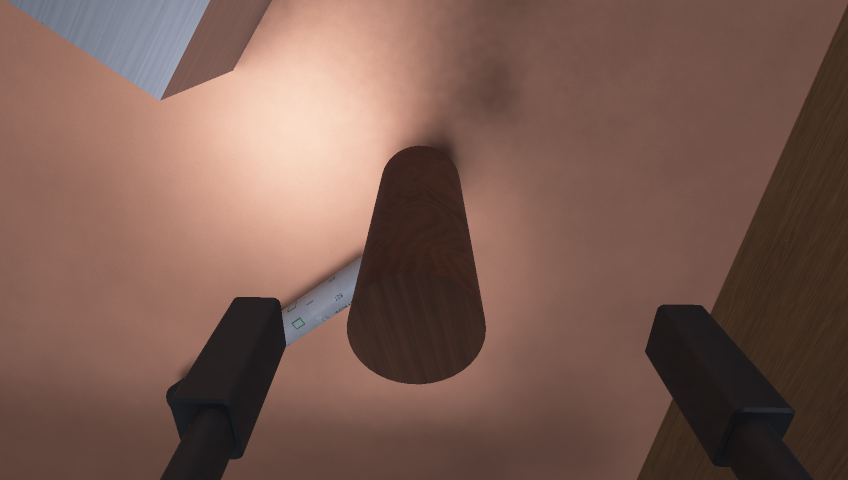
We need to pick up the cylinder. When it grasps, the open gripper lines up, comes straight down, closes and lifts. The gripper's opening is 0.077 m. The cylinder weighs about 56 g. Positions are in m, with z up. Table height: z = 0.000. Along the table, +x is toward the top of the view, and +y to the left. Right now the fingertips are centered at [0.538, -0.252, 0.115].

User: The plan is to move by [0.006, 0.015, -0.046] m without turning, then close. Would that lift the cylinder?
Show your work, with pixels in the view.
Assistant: Open fingertips: [269, 207] and [535, 212]
Their height above the table: 0.069 m
Way in: clear.
The fingers overlap it by 0.033 m from their tips.
They meet a corner or a slope.
That's too steep for friction to hold.
Answer: No

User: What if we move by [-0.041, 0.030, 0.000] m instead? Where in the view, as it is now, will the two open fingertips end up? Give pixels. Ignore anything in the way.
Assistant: [185, 456] and [494, 461]

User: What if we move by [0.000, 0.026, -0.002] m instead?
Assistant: [166, 317] and [526, 323]
